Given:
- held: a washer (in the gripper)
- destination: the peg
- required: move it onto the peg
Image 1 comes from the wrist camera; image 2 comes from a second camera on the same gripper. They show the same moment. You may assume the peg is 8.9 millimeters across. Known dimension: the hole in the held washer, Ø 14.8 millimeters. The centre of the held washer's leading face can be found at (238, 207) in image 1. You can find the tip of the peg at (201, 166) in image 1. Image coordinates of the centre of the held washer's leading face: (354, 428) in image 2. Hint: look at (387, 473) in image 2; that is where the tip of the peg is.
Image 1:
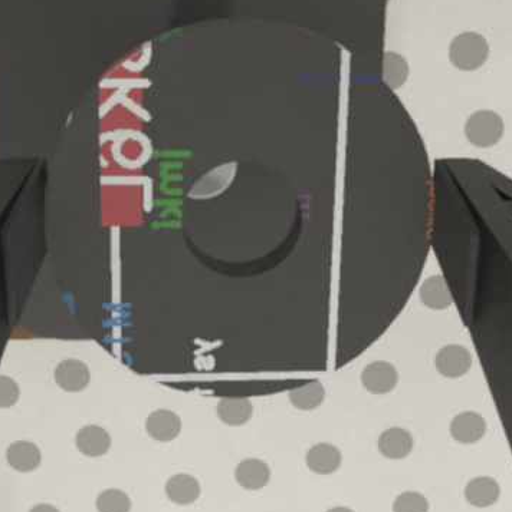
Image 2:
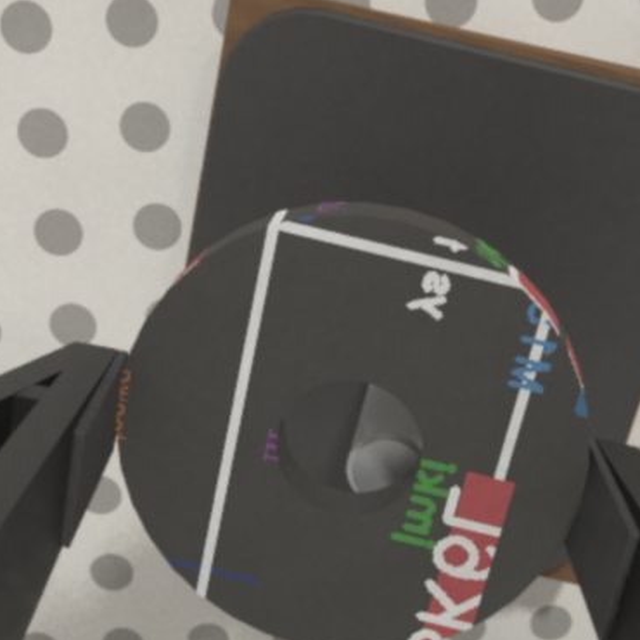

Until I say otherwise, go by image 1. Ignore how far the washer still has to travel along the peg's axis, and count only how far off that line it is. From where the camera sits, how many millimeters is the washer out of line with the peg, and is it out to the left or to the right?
3 mm, to the right
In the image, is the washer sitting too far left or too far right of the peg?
Right
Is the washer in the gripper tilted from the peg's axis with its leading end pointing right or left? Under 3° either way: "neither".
neither
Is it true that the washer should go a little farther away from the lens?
No
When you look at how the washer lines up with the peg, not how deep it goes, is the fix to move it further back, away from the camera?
No
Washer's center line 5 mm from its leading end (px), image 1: (241, 219)
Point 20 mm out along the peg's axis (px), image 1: (214, 208)
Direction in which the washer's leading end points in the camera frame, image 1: [-0.09, -0.29, 0.95]
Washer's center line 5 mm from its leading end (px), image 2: (349, 447)
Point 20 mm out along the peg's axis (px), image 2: (367, 564)
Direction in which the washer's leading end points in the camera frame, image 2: [0.10, -0.40, 0.91]
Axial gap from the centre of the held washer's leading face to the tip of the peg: 2 mm
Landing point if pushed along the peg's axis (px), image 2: (356, 421)
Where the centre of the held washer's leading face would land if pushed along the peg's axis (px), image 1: (236, 203)
